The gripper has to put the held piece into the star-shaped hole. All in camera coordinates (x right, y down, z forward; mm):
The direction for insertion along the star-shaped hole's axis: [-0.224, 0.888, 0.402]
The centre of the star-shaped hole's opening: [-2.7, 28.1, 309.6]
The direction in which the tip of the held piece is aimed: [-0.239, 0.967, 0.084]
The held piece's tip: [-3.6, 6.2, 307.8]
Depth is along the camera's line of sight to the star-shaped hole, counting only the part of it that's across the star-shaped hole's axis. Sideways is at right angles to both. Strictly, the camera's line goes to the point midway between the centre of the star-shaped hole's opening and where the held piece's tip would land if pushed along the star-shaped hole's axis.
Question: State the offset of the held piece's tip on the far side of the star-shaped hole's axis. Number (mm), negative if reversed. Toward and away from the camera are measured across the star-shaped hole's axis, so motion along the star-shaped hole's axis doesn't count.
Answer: 7

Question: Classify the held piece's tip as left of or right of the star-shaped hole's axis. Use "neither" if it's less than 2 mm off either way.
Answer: Left

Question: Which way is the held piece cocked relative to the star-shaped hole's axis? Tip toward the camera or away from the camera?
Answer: Toward
